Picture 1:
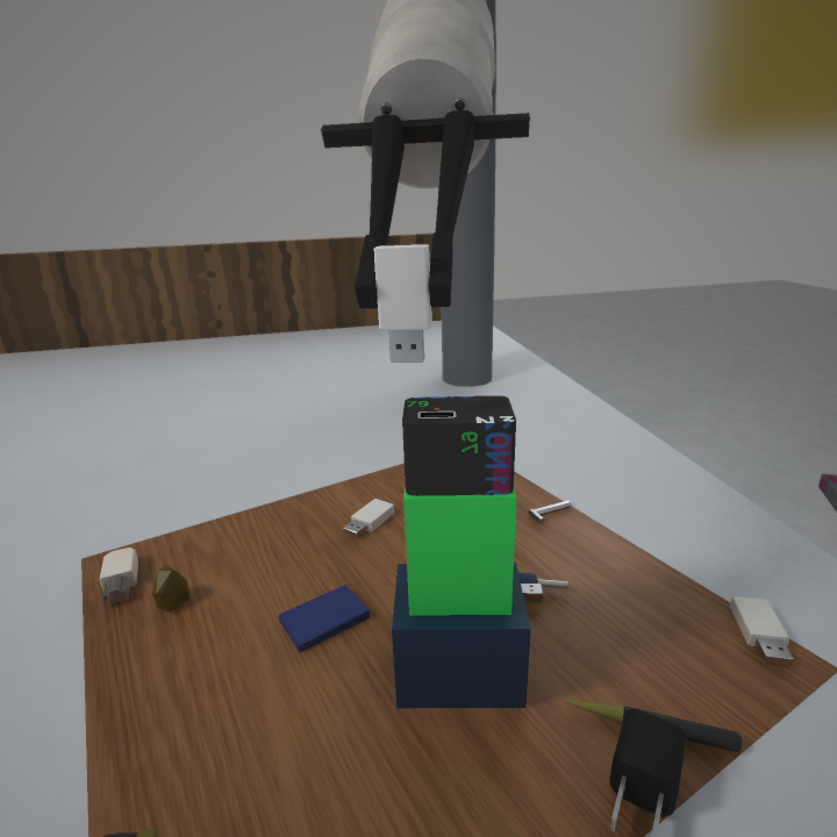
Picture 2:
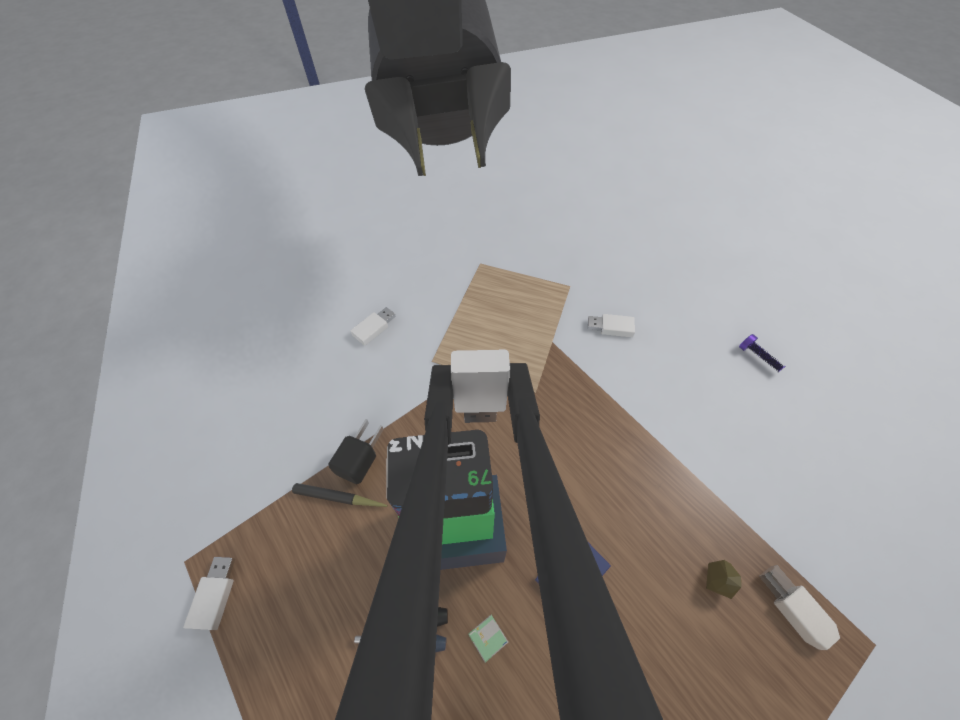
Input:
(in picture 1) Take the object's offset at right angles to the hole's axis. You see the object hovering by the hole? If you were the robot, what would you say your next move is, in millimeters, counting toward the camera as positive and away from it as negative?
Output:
-4 mm
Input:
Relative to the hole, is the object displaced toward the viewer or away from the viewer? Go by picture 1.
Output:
Toward the viewer
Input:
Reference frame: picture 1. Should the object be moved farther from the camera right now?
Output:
Yes
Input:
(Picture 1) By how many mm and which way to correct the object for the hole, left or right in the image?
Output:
10 mm right
